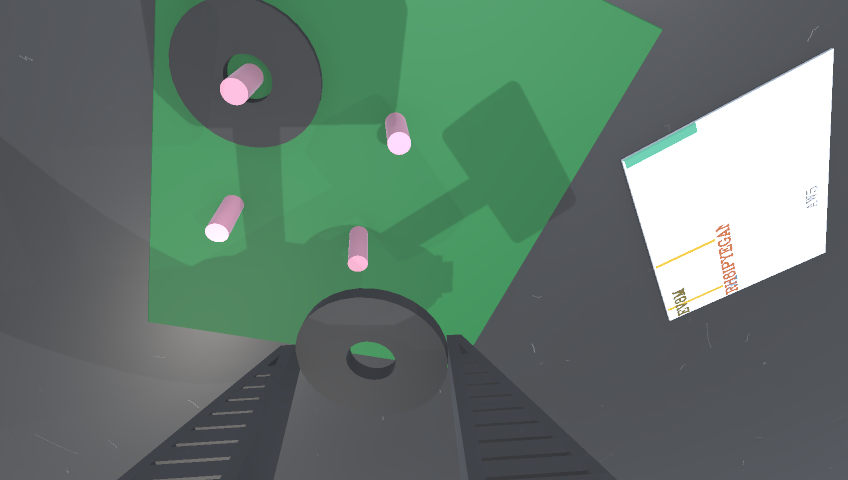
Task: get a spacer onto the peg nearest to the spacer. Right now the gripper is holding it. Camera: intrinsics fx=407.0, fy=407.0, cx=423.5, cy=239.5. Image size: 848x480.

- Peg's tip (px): (357, 263)
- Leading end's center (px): (374, 349)
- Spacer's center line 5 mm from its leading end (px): (370, 360)
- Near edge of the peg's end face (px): (357, 255)
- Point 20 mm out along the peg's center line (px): (356, 297)
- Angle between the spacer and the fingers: 7 degrees
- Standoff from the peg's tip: 41 mm
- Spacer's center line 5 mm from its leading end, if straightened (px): (374, 362)
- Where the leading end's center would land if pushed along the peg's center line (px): (372, 271)
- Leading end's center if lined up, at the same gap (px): (355, 341)
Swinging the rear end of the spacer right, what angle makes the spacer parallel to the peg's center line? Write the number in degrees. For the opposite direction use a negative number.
12
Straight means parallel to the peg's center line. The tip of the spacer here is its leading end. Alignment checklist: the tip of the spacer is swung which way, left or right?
right
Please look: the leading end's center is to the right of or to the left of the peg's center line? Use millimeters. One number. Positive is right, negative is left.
6
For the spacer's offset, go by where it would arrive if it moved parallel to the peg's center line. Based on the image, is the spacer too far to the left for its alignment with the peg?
No
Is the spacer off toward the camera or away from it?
away
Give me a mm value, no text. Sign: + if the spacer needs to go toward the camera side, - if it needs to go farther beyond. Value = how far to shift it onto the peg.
4
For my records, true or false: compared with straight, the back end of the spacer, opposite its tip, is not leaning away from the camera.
True
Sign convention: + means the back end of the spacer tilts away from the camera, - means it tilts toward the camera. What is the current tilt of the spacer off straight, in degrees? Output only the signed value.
-6
